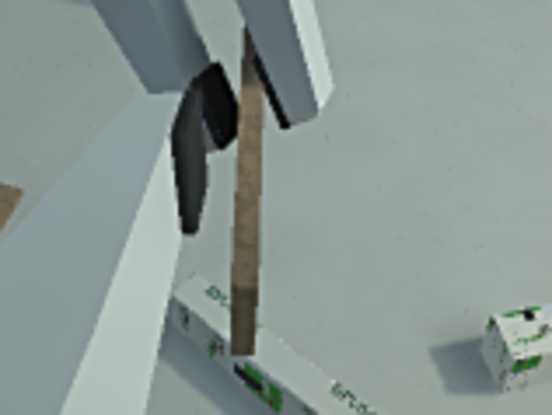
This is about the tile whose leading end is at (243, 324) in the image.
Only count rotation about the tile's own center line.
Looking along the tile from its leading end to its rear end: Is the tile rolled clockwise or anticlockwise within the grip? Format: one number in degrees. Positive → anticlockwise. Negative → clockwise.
-30.0
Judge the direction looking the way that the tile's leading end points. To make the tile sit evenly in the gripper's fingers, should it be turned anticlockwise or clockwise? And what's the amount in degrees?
30.0° clockwise
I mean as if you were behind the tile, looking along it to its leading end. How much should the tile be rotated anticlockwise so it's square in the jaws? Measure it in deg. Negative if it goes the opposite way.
-30.0
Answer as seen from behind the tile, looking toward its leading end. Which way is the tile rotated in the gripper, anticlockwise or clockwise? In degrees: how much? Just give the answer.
30.0° anticlockwise
